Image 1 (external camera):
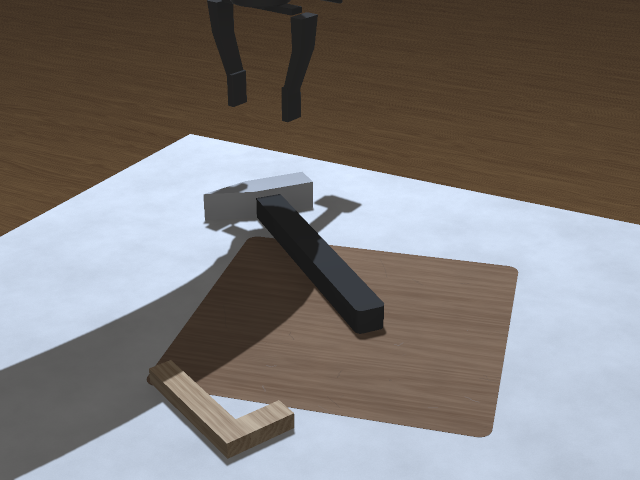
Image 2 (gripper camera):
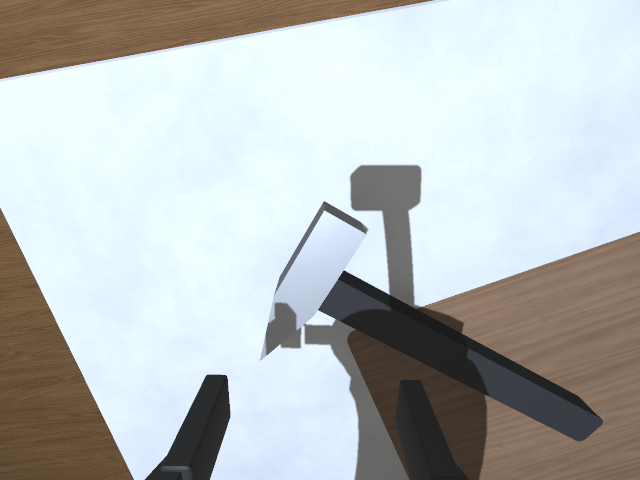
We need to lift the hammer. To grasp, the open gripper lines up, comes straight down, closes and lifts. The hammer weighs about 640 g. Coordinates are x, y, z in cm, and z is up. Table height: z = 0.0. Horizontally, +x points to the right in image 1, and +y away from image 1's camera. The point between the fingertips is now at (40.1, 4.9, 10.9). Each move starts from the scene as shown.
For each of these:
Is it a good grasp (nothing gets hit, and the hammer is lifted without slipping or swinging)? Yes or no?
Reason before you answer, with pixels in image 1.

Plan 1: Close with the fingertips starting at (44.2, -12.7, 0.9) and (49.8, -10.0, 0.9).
Open fingertips: (304, 291) and (368, 276)
Their height above the table: 0.9 cm
Way in: clear.
The fingers overlap it by 1.2 cm from their tips.
Width at the pads: 2.6 cm
Once gripped, the pads press on it head-on.
Weight: about 640 g
Center of mass: (272, 203), 16.8 cm horizontally from the middle of where it's gripped
That's more twist than the pads can resist.
Answer: No

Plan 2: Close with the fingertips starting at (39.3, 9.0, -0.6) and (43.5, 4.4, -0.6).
Open fingertips: (261, 201) and (299, 219)
Their height above the table: -0.6 cm
Way in: a finger hits the table at (254, 199).
Answer: No
